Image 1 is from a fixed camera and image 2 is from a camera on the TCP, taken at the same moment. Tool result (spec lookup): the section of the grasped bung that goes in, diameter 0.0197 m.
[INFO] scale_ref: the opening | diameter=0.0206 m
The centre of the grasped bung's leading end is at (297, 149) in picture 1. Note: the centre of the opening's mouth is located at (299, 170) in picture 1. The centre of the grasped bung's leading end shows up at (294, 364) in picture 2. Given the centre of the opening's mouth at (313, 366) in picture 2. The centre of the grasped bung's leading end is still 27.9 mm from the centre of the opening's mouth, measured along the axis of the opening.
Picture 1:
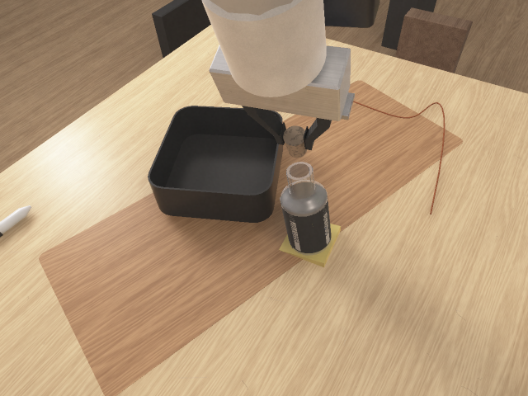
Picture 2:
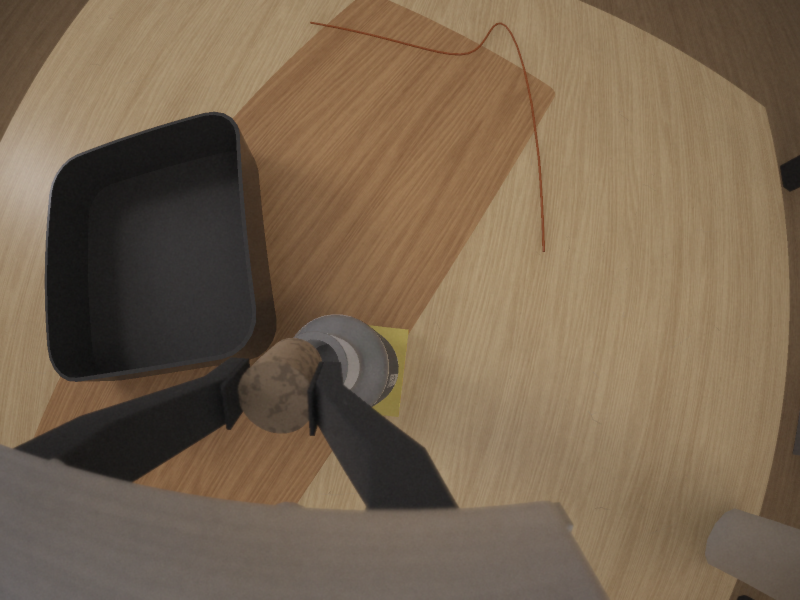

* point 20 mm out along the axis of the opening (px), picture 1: (297, 155)
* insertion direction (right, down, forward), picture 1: [0.18, 0.68, 0.71]
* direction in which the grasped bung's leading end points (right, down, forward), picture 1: [0.18, 0.37, 0.91]

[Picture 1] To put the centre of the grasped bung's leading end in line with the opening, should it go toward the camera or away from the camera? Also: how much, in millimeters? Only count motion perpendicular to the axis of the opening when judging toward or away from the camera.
0.6 mm away
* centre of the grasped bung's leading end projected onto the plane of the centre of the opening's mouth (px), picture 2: (317, 366)
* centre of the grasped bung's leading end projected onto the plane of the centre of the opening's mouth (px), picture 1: (300, 170)
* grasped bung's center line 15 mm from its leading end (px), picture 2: (284, 382)
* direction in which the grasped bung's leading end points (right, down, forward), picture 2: [-0.04, -0.17, 0.98]

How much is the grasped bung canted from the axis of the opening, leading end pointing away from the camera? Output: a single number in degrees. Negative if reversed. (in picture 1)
+22

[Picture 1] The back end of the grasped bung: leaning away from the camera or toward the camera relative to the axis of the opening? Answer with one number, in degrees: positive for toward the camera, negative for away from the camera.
+22
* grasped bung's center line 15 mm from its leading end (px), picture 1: (295, 141)
